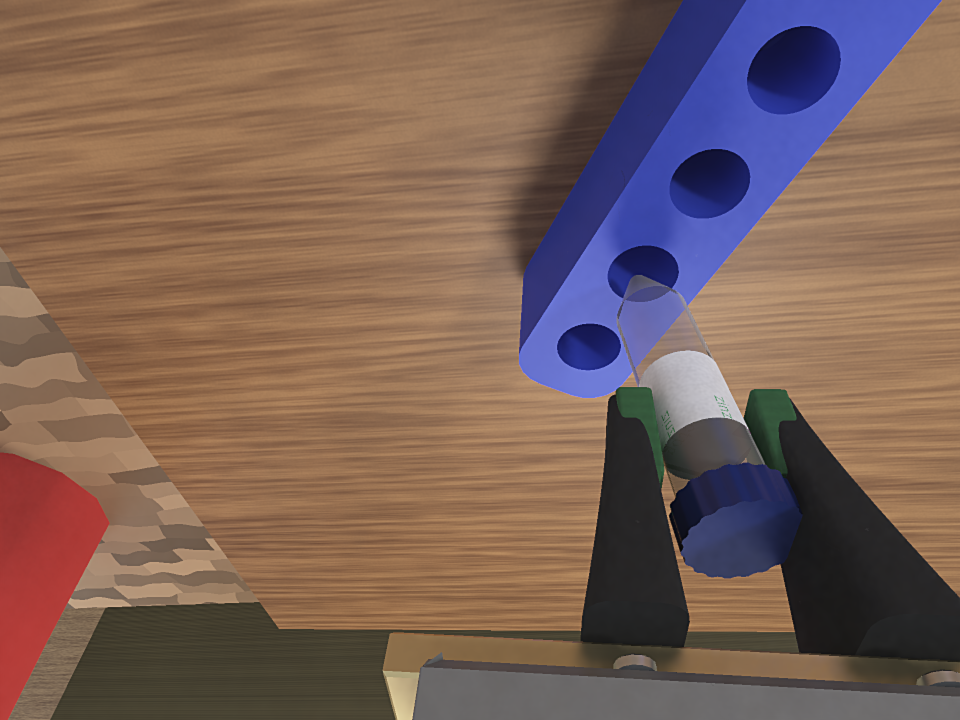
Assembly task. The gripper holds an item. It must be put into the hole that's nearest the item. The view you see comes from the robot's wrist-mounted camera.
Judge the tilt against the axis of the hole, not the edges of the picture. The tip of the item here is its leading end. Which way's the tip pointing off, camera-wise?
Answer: Away from the camera.
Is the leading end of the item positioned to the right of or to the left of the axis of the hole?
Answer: left
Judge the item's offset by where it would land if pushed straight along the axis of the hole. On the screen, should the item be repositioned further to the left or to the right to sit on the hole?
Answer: It should be repositioned further to the right.
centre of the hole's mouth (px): (642, 274)
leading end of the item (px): (637, 281)
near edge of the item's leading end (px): (636, 275)
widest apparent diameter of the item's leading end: 17 px
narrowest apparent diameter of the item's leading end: 13 px
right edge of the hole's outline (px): (678, 268)
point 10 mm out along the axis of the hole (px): (646, 301)
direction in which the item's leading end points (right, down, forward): [-0.04, -0.62, 0.78]
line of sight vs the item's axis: 35°
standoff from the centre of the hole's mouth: 2.3 mm
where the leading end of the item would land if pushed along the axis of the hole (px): (636, 276)
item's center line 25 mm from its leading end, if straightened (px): (647, 353)
